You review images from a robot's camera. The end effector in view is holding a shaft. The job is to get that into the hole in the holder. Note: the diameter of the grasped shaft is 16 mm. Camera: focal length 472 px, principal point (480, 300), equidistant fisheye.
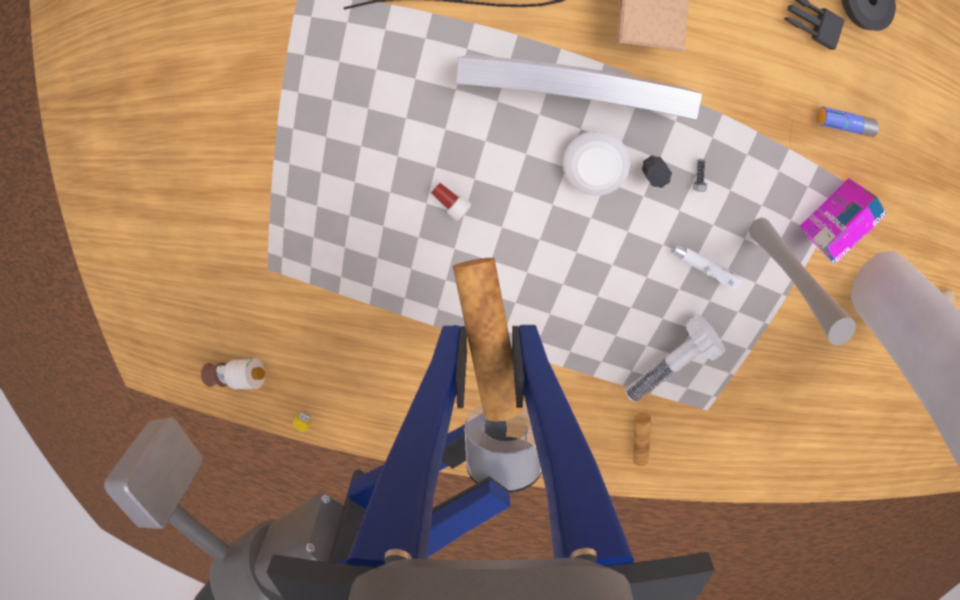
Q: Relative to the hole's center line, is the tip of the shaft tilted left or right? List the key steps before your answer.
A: Tip at (503, 411)
50 mm back along its center line: (479, 293)
If it were straight, that would be at (504, 301)
The difference has a component of 25.8 px left
At about 2.75 px/mm, that's 25.8 / 2.75 = 9.4 mm
Its tail end leans asin(9.4 / 50) = 11° that way, so its tip points right
=> Right
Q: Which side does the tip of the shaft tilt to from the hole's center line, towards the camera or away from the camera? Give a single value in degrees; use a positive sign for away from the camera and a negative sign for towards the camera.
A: -14
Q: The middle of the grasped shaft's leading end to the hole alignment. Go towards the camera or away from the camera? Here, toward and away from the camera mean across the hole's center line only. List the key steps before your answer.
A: Tip at (503, 411), hole at (505, 424)
Gap along the axis ≈ 4.3 mm
Pushed straight in, it lands at (503, 419)
Its miss has a component of 5.0 px away from the camera
Scale that way ≈ 1.6 px/mm
Offset = 5.0 / 1.6 = 3.1 mm
=> Towards
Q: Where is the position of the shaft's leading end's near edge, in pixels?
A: (502, 420)
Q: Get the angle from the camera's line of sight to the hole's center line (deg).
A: 48
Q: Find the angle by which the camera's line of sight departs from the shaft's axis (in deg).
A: 64
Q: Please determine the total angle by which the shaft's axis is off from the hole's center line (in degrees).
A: 17
